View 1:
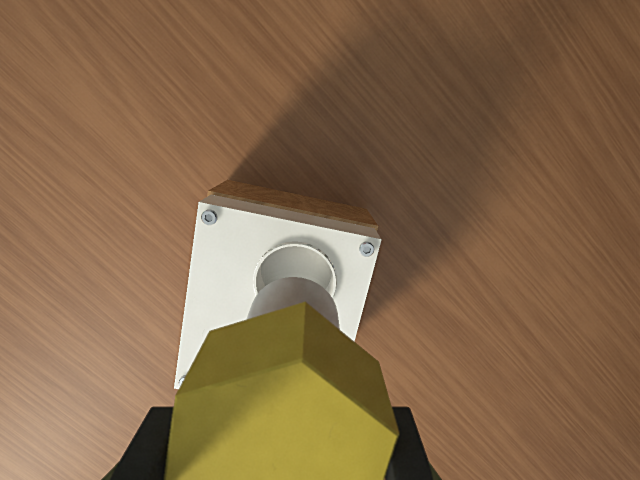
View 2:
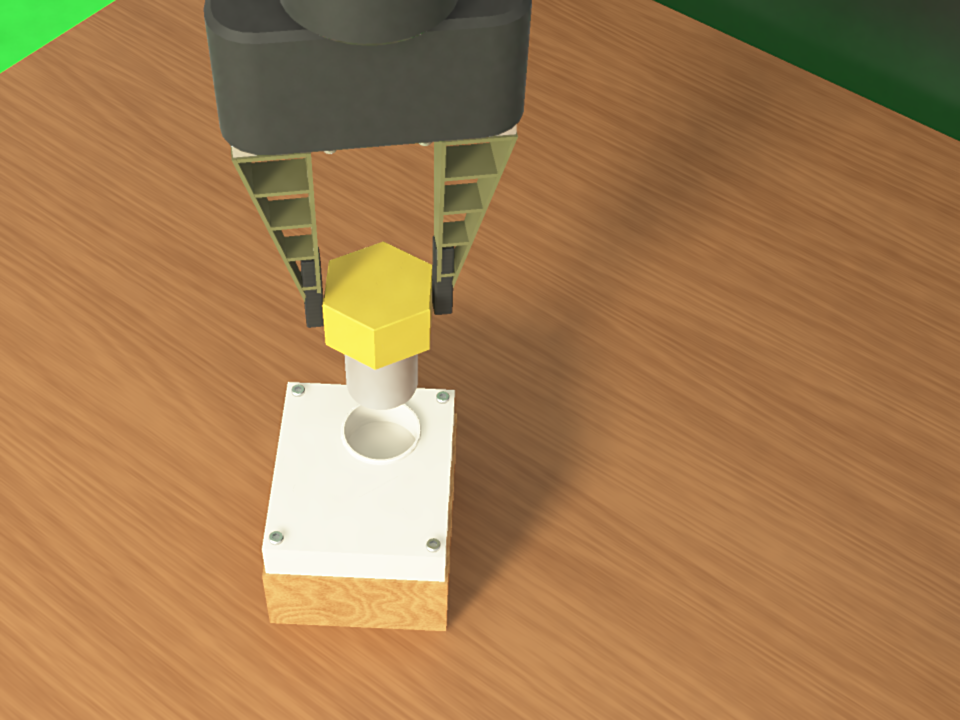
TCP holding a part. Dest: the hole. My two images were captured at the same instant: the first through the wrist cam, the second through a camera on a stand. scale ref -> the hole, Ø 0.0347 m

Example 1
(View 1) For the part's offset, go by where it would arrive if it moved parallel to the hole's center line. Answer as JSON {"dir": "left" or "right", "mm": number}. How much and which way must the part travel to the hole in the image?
{"dir": "left", "mm": 1.2}
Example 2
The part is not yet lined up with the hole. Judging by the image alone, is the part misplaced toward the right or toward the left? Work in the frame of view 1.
Toward the right
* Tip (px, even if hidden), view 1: (294, 315)
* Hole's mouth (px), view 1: (294, 283)
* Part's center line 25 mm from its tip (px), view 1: (290, 353)
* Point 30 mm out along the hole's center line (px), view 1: (291, 314)
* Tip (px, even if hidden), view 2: (382, 384)
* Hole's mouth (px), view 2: (381, 429)
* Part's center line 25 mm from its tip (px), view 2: (380, 349)
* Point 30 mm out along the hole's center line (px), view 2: (379, 389)
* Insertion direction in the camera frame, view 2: [-0.03, 0.64, 0.77]
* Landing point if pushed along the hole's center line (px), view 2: (383, 428)
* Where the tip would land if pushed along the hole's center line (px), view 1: (297, 282)
